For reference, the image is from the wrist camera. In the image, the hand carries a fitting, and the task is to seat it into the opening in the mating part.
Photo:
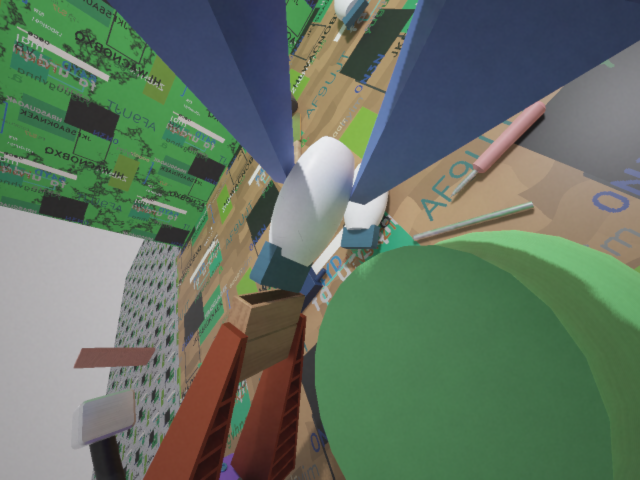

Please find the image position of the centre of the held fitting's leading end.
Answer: (276, 286)
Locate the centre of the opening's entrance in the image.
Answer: (273, 295)
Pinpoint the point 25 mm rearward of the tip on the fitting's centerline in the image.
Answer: (298, 237)
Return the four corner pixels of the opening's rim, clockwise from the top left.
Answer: (238, 296), (289, 287), (301, 294), (252, 305)
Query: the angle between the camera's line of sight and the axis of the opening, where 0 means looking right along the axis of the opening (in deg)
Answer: 69
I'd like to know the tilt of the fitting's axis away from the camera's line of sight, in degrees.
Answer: 82
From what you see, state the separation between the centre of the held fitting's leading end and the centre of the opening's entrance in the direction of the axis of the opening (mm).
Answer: 4
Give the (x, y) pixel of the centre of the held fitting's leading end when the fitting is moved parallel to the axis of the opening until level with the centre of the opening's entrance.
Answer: (273, 295)
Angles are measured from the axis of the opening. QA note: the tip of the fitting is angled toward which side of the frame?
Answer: Left
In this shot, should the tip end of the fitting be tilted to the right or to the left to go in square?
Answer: It should be tilted to the right.
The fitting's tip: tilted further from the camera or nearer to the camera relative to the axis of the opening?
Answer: nearer
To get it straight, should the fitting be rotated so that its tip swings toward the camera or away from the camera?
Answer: Away from the camera
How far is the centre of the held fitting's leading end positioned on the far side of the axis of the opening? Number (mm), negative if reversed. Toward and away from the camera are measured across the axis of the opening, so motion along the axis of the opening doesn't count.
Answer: 0
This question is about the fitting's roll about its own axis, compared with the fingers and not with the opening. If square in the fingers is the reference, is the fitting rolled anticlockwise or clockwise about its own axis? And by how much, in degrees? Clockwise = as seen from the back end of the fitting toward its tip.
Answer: 29 degrees clockwise
